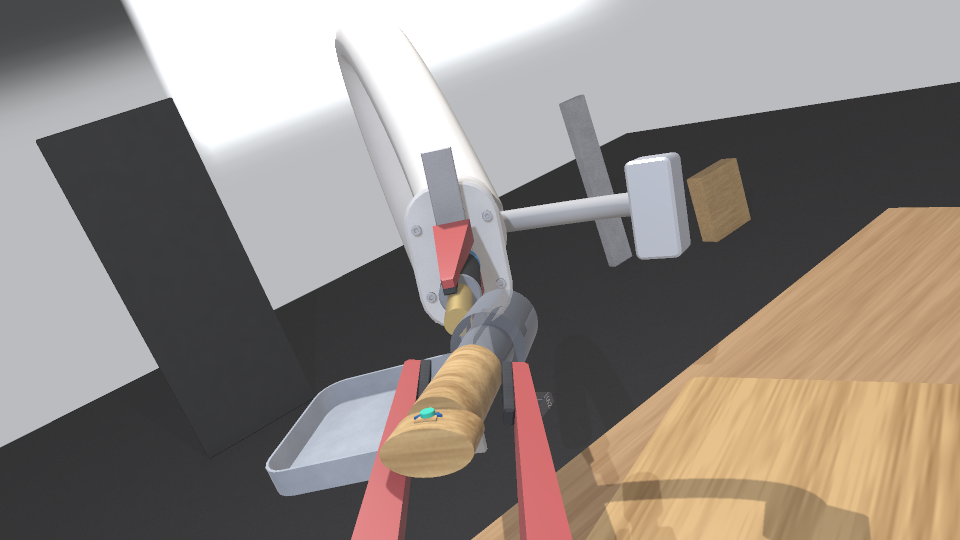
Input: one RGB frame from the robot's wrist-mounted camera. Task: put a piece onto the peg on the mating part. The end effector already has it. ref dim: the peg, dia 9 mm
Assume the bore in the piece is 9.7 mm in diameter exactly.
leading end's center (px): (504, 321)
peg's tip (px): (458, 322)
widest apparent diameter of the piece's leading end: 68 px
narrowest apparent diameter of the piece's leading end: 64 px
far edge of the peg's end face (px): (459, 336)
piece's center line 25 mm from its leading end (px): (487, 349)
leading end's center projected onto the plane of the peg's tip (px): (502, 313)
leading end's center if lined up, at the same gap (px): (457, 331)
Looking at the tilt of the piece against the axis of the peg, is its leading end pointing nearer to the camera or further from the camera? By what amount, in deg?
1° nearer
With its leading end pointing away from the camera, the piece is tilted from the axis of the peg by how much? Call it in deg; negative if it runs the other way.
-1
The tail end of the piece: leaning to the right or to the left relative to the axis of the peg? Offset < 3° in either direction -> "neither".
left
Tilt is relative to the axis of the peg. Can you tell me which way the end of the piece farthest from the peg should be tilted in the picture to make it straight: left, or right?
Right
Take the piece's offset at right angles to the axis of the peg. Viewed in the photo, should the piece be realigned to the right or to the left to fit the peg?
Left
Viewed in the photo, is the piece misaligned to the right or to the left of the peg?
Right
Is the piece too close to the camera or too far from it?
Too close
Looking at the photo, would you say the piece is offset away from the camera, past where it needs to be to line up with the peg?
No
